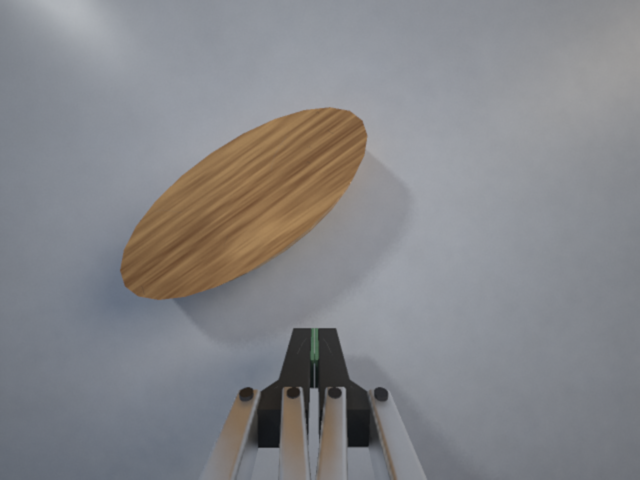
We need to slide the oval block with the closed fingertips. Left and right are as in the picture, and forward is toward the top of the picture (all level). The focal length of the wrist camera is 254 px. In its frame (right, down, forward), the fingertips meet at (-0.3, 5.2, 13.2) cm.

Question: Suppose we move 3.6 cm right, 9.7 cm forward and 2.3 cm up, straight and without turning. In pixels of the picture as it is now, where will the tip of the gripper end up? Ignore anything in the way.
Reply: (396, 137)

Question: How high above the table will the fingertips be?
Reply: 3.8 cm

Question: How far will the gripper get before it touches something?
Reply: All the way

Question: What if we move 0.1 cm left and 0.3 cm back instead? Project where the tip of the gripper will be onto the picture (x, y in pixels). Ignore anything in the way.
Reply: (313, 345)

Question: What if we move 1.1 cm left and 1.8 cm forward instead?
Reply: (294, 306)
